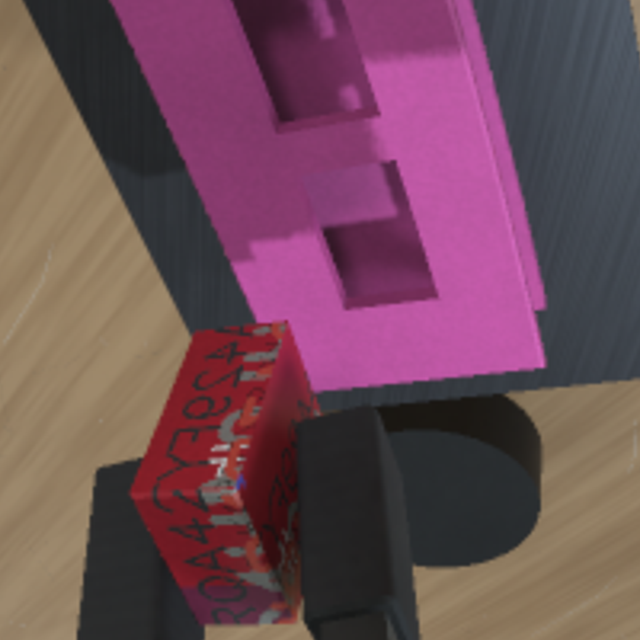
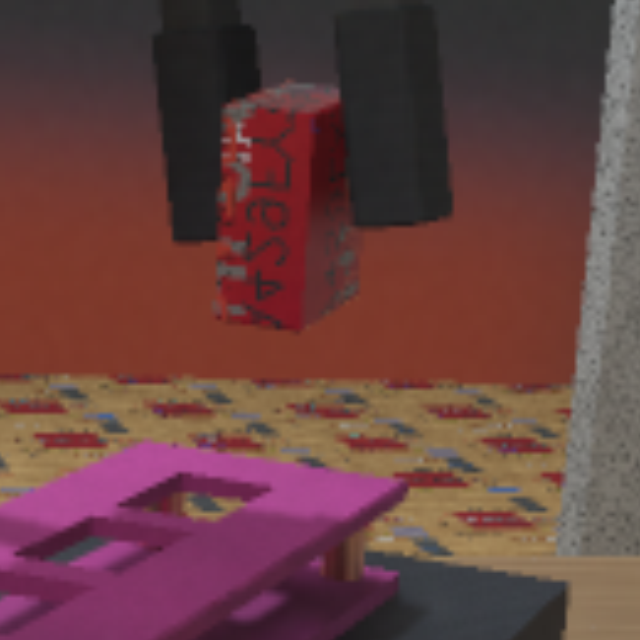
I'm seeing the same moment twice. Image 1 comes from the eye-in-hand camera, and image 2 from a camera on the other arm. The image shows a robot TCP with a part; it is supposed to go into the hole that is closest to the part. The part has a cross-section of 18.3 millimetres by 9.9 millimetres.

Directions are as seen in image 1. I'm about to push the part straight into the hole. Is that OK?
No. Swing the part's tail end 2° right and 5° farther from the camera, pivoting on its leading end. Move the part 7.1 mm right and 4.7 mm closer to the camera. Then push it straight in.
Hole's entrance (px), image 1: (368, 239)
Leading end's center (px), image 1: (268, 393)
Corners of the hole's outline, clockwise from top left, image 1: (293, 176), (395, 159), (439, 298), (344, 310)
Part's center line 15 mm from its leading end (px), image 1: (235, 497)
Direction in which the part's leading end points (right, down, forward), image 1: [0.23, -0.65, 0.72]
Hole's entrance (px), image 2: (197, 496)
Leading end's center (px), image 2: (287, 309)
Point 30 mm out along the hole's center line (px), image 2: (217, 229)
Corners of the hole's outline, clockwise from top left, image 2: (113, 505), (181, 472), (276, 487), (213, 521)
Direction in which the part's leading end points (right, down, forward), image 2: [-0.06, 0.95, 0.30]
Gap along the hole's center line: 22.1 mm
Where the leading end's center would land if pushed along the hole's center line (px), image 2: (271, 505)
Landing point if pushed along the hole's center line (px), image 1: (301, 256)
